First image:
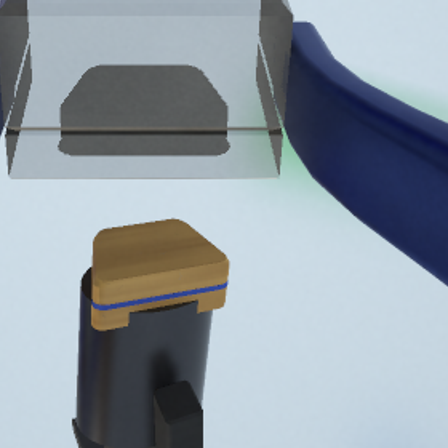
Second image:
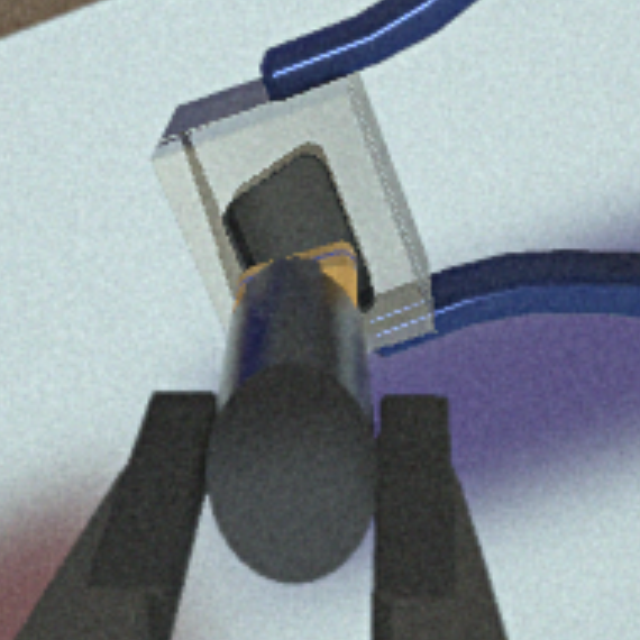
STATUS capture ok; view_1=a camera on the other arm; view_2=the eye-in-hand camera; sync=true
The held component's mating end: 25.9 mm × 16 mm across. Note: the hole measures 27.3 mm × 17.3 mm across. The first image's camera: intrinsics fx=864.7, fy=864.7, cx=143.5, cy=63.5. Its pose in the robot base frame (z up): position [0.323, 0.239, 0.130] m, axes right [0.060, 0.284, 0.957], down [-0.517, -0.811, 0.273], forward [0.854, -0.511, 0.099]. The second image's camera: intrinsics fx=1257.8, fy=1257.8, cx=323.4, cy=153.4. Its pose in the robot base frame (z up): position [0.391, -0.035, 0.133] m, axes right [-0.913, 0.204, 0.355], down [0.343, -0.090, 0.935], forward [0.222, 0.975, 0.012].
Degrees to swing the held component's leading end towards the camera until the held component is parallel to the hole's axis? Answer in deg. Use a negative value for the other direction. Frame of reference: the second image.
4.8
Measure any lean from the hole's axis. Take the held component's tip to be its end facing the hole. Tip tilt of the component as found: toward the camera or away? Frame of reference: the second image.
As found, the tip is tilted 4.8° away from the camera.
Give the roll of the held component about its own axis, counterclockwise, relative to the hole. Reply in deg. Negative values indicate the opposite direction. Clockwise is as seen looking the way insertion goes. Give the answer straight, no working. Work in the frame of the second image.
-19.0
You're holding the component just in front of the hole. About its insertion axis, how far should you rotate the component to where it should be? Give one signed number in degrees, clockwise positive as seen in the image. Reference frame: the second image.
-19.0°
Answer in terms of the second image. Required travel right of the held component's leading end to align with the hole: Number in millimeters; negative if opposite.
-1.9
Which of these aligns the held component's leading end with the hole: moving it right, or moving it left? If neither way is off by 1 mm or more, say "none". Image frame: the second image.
Left
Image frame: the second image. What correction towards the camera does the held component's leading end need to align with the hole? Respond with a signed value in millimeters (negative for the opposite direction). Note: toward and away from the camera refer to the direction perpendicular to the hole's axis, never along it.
0.7
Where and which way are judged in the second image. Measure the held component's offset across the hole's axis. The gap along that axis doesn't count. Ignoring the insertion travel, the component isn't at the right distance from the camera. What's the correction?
Bring it closer to the camera.
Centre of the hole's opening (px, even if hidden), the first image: (144, 125)
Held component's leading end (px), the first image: (151, 246)
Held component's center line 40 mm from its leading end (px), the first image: (139, 409)
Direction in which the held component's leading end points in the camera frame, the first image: [0.06, -0.91, -0.40]
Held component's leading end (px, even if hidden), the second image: (297, 328)
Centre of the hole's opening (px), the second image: (295, 248)
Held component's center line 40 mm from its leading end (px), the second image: (292, 475)
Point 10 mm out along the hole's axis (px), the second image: (291, 275)
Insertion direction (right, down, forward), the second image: [0.04, -0.33, 0.94]
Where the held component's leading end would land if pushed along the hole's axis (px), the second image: (306, 253)
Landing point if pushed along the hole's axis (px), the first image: (152, 130)
